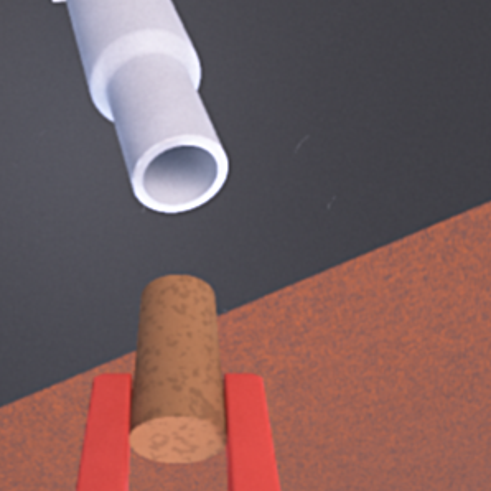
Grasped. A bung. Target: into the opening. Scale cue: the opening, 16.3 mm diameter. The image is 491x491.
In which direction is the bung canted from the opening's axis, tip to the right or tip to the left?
Right
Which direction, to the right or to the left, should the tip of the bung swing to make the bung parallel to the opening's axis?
Left
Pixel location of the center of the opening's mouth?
(180, 176)
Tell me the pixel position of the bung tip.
(177, 298)
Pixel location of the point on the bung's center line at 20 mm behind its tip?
(177, 386)
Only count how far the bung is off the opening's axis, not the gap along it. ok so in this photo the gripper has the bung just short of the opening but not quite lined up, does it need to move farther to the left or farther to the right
farther to the right
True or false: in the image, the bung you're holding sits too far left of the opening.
True
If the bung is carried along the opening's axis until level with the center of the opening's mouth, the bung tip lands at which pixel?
(154, 221)
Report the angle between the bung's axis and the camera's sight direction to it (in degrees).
51
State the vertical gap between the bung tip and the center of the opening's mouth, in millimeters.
22.3
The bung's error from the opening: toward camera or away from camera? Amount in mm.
Away from camera, 10.2 mm.
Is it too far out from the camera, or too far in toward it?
Too far out from the camera, 10.2 mm.
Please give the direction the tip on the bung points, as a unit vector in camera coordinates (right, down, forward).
[0.00, -0.74, 0.68]
